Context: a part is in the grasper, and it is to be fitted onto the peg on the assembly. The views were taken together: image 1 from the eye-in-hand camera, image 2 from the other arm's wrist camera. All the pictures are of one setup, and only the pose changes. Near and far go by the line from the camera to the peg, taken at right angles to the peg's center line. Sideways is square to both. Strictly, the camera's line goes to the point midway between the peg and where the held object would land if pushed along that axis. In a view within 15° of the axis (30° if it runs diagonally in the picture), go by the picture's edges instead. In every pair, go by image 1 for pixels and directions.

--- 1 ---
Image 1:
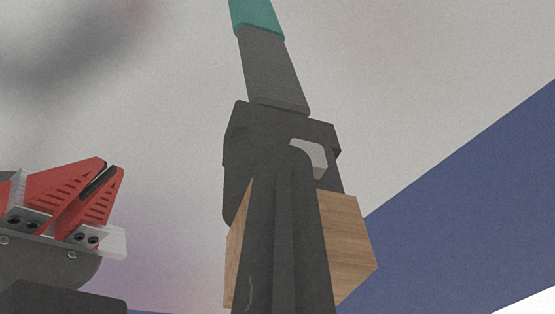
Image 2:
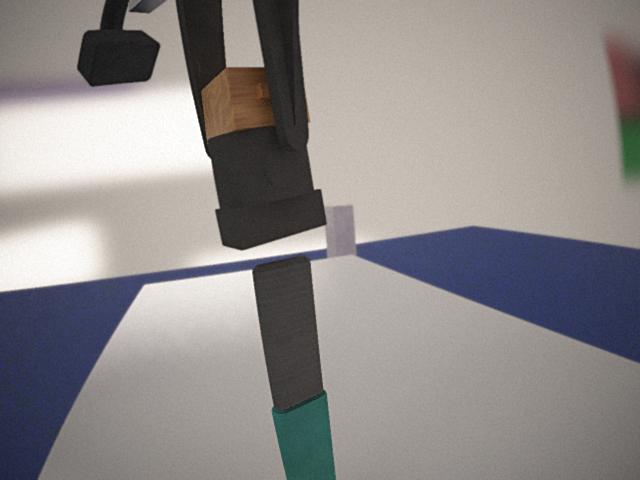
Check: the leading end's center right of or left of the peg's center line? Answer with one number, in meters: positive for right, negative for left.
-0.0029

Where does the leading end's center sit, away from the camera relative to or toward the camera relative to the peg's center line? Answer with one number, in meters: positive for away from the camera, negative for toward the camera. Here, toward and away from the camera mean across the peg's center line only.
0.0001

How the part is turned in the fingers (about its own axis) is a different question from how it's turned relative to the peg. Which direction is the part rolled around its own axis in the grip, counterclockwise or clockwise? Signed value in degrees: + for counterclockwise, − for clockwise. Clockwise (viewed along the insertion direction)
-21
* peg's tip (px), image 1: (281, 112)
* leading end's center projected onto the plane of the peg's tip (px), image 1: (274, 114)

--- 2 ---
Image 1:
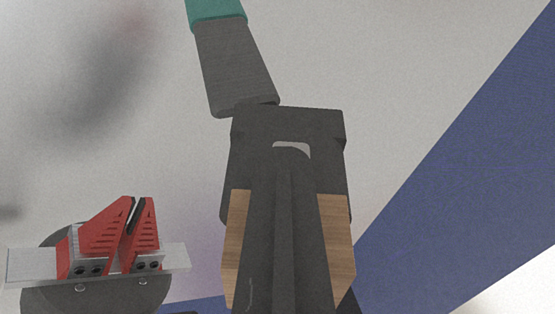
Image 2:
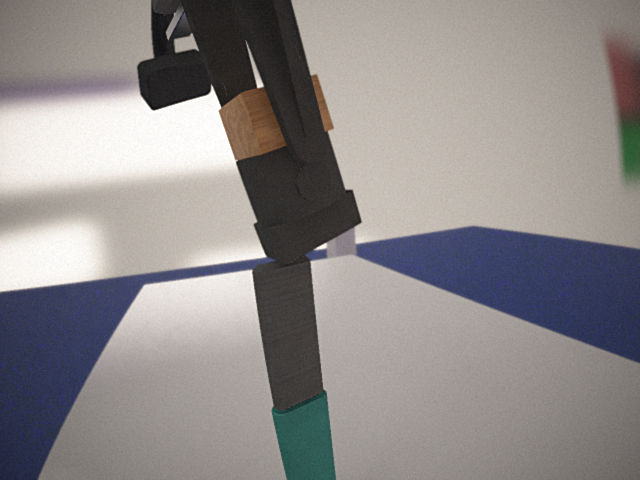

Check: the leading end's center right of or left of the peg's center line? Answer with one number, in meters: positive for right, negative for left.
0.0108

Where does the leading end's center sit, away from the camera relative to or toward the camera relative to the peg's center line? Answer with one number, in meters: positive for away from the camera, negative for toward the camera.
0.0075

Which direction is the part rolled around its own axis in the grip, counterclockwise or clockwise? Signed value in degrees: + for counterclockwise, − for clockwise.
-4
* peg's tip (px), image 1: (247, 109)
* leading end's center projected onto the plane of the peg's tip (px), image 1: (282, 113)

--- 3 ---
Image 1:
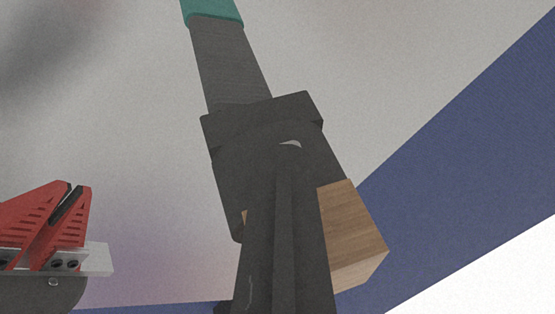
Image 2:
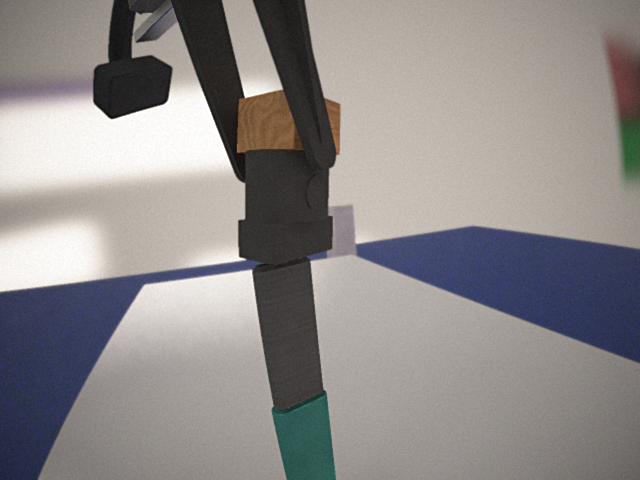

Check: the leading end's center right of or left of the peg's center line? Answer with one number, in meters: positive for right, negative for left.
0.0028

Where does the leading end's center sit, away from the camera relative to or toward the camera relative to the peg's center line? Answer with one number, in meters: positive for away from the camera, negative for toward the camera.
0.0015

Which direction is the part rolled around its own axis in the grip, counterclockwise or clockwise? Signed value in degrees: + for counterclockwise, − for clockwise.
2
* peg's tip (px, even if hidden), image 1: (245, 115)
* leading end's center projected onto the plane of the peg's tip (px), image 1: (254, 116)

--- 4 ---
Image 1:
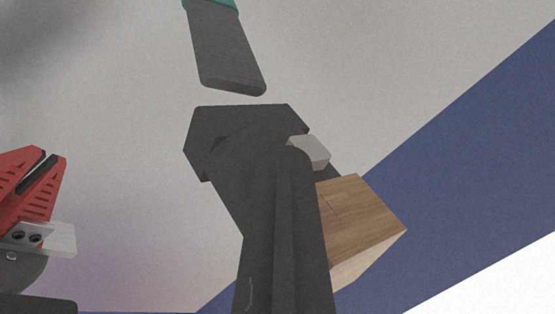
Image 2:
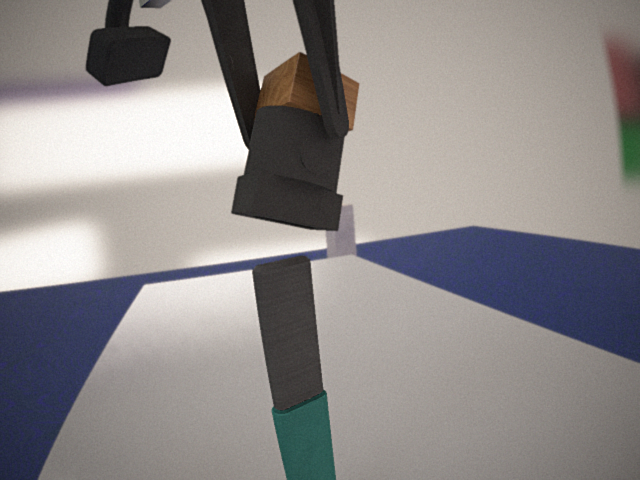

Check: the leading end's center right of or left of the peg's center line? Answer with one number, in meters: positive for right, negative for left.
-0.0029

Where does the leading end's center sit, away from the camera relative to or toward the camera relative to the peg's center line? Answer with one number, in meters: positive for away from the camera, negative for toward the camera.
0.0047

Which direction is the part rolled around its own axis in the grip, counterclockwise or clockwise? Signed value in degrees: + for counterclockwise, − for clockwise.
-23
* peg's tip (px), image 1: (235, 86)
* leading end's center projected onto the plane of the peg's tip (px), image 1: (230, 99)

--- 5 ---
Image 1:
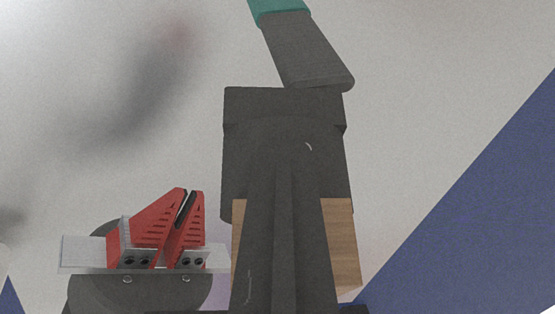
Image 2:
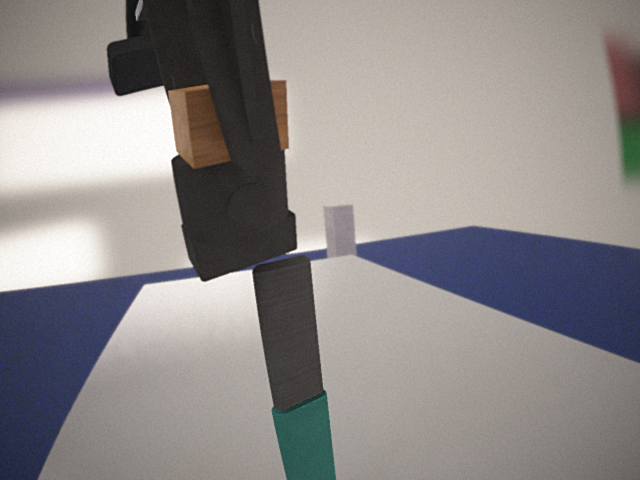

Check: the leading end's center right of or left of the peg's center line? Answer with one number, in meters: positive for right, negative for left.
-0.0142

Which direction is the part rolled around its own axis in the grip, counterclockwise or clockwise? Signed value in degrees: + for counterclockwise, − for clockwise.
-4
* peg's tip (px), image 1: (322, 89)
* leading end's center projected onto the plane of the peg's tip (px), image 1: (278, 96)
